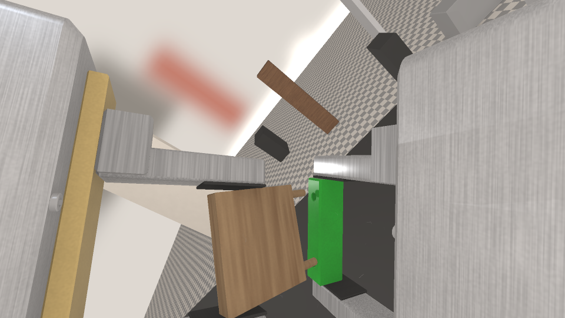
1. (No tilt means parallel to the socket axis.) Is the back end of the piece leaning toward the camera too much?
Yes
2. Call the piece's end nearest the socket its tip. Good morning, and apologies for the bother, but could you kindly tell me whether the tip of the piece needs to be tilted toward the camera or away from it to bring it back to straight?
Toward
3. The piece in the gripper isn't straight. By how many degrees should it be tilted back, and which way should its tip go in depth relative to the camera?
15.5°, tip toward the camera
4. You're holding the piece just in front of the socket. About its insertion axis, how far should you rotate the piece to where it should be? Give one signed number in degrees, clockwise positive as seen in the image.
+13.5°
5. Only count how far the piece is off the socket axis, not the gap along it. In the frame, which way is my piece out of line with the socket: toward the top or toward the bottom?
top
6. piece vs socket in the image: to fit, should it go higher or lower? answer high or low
low
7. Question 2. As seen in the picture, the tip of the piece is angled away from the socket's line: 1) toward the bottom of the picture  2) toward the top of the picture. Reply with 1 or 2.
2
